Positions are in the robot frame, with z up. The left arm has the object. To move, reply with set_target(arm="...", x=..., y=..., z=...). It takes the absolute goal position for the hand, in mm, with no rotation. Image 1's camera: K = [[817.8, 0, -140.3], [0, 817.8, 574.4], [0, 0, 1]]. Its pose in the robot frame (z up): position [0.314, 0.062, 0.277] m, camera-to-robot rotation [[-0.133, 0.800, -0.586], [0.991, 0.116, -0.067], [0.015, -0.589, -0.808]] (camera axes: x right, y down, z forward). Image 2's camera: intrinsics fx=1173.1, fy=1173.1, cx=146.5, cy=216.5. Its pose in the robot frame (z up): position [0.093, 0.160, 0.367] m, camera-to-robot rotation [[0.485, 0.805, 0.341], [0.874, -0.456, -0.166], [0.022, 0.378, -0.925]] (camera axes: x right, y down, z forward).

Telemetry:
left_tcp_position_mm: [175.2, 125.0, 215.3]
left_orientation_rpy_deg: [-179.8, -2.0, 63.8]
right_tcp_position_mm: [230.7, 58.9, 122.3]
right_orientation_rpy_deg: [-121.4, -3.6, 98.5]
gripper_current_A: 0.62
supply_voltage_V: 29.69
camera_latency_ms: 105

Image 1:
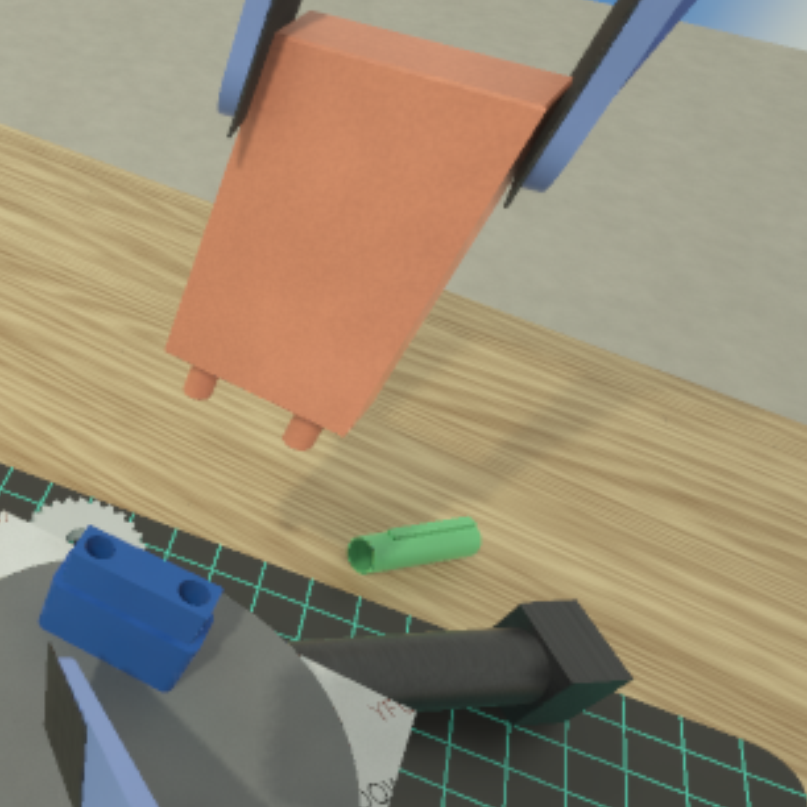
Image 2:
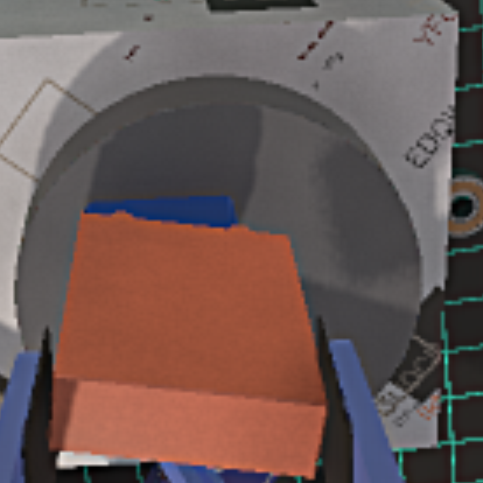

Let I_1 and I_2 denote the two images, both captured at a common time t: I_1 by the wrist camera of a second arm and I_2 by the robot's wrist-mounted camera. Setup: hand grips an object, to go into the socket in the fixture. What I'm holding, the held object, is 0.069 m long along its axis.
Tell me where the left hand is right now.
[175.2, 125.0, 215.3]
